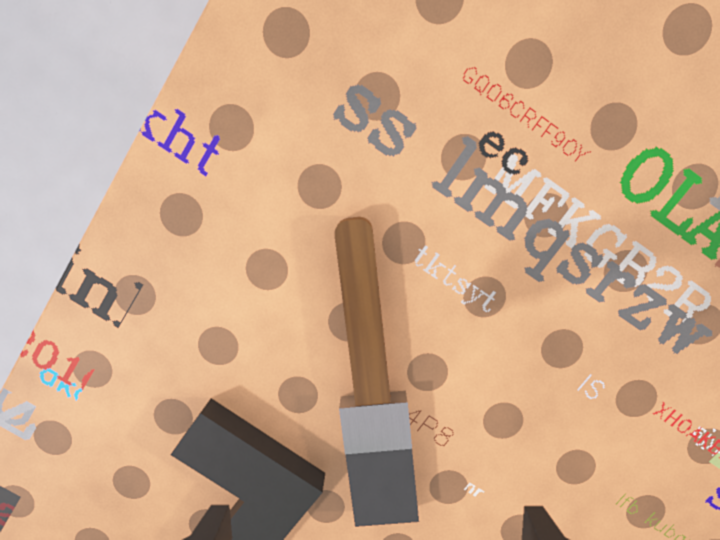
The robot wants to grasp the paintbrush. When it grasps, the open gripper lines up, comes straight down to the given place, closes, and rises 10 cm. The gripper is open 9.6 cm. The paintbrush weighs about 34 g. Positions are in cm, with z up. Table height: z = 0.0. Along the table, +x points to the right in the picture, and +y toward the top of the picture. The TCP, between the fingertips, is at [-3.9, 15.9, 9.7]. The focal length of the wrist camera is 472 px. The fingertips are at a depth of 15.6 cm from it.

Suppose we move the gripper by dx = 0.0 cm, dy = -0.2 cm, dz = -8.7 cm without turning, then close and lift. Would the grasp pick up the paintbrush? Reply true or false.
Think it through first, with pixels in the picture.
Open fingertips: [281, 399] and [469, 399]
Their height above the table: 1.0 cm
Way in: clear.
The fingers overlap it by 0.3 cm from their tips.
Width at the pads: 3.4 cm
Once gripped, the pads press on it head-on.
Weight: about 34 g
Center of mass: [373, 398], 0.1 cm horizontally from the middle of where it's gripped
The pads can hold that.
Answer: true
